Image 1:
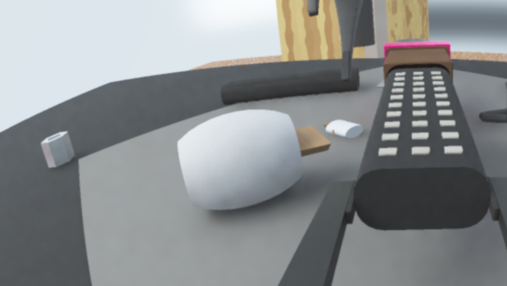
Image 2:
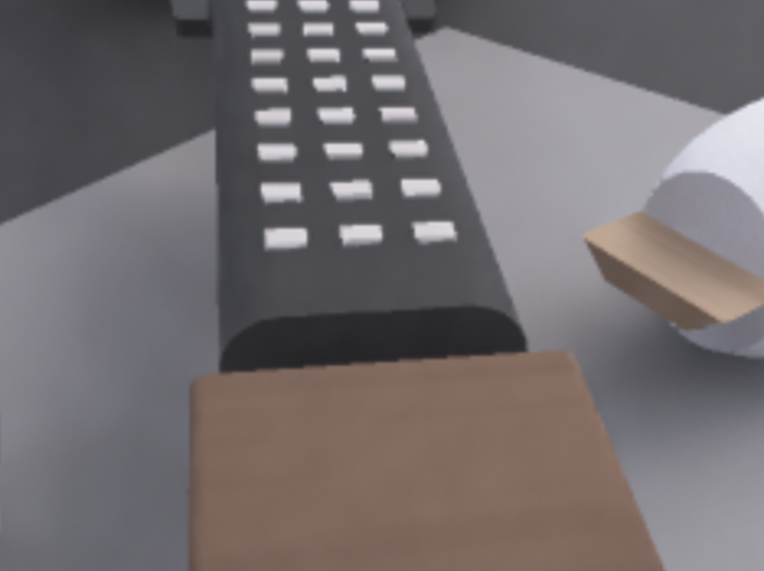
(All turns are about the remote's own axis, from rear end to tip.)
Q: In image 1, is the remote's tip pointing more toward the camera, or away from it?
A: away
